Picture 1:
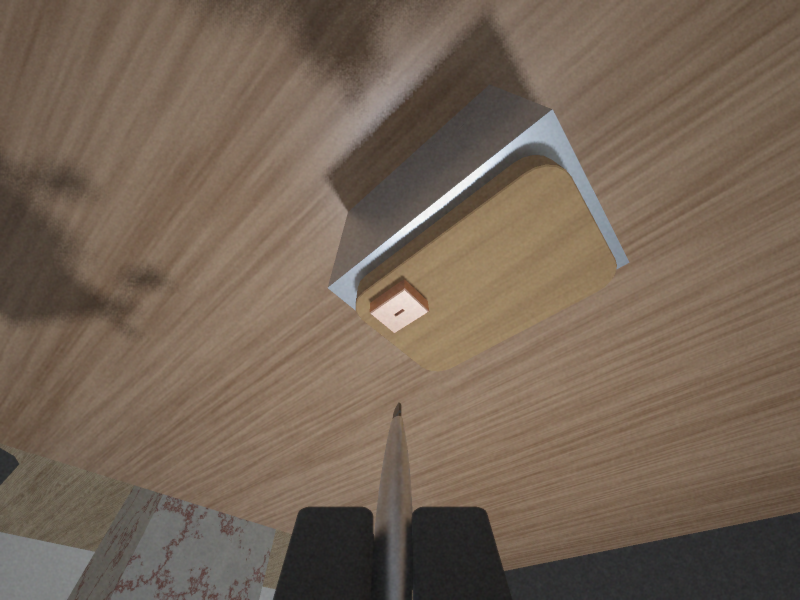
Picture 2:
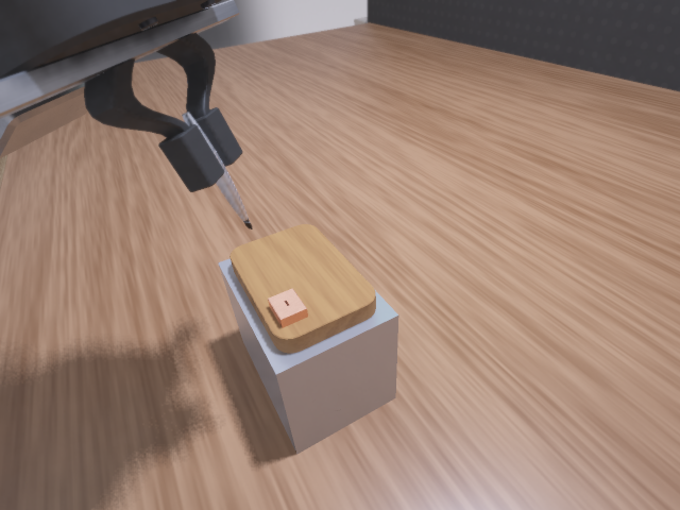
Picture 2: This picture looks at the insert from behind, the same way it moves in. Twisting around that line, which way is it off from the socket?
Counterclockwise.

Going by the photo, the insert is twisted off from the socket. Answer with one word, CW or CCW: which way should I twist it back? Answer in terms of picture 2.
CW

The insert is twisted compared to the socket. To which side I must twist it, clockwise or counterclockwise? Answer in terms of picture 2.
Clockwise

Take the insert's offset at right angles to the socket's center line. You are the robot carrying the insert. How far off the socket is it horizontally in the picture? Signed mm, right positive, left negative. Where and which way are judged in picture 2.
-8.3 mm

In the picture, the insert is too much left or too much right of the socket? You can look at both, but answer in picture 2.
Too much left

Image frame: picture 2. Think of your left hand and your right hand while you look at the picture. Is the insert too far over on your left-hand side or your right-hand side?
It's too far over on the left-hand side.

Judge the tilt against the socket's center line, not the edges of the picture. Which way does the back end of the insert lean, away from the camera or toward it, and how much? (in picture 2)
Away from the camera, 5 degrees.

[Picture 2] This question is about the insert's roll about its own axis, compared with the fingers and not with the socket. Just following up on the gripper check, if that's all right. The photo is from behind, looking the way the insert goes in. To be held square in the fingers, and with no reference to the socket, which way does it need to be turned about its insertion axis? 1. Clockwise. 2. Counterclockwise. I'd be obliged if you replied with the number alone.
2

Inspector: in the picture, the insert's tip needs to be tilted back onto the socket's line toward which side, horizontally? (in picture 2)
Left

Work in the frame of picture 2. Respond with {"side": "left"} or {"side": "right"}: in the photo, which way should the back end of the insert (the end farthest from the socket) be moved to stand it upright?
{"side": "right"}

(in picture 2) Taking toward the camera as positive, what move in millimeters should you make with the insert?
2.9 mm
